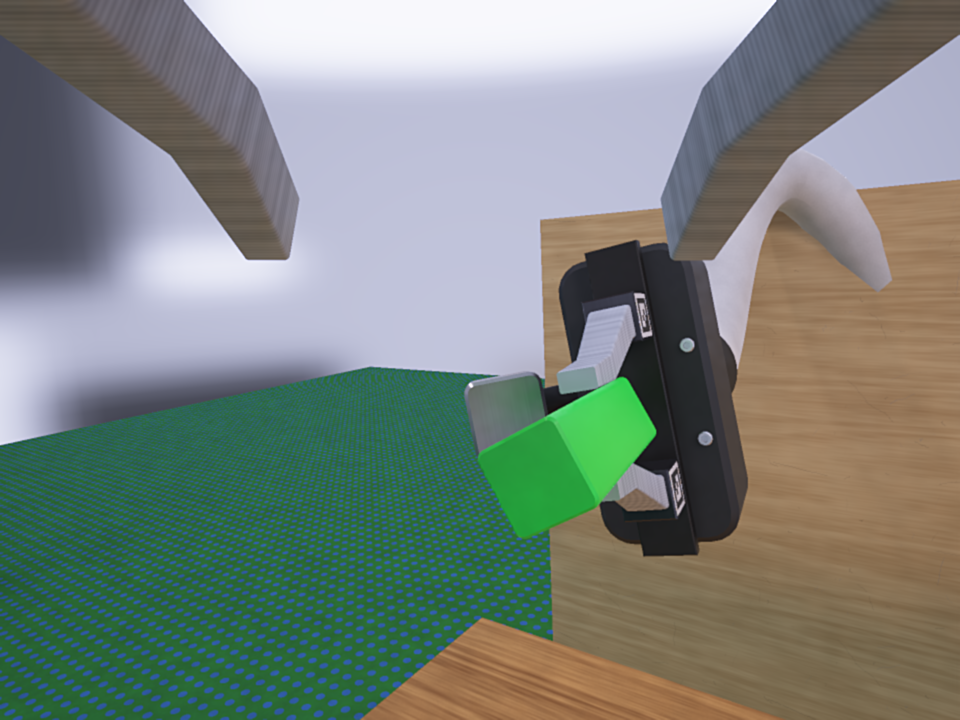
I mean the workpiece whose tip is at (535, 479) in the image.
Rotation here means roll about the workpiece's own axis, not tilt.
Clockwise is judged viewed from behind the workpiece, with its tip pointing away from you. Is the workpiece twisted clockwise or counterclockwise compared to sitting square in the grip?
Clockwise
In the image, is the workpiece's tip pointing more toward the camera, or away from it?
Toward
